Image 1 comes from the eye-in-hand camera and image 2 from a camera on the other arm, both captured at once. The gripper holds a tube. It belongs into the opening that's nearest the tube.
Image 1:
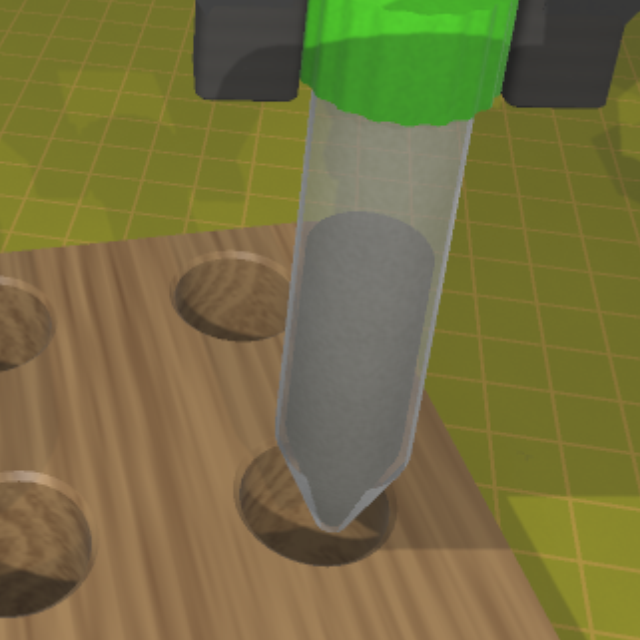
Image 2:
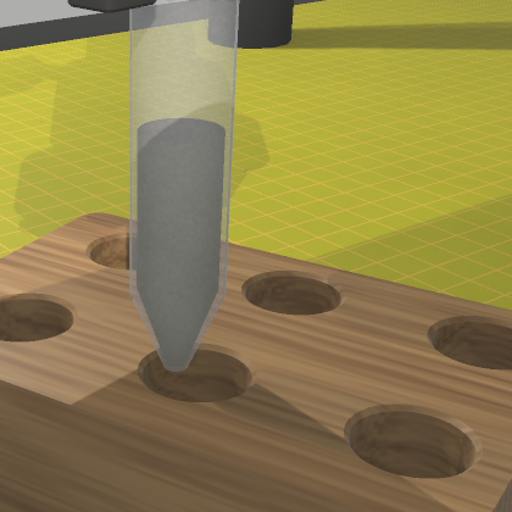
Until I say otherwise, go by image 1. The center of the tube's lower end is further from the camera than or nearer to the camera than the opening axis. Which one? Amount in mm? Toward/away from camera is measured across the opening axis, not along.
nearer, 3.4 mm

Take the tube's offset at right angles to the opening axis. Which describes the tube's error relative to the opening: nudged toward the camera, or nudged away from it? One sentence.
It's nudged toward the camera.

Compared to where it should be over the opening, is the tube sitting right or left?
right

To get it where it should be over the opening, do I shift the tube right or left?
left
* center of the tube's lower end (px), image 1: (330, 519)
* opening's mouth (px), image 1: (314, 495)
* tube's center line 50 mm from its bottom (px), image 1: (376, 208)
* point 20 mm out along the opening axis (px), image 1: (329, 383)
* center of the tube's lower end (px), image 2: (175, 366)
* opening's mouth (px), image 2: (197, 371)
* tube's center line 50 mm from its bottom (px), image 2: (182, 94)
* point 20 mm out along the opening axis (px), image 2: (200, 270)
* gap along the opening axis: 0.2 mm
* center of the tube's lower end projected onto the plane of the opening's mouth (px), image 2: (175, 366)
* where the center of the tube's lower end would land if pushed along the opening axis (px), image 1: (330, 519)
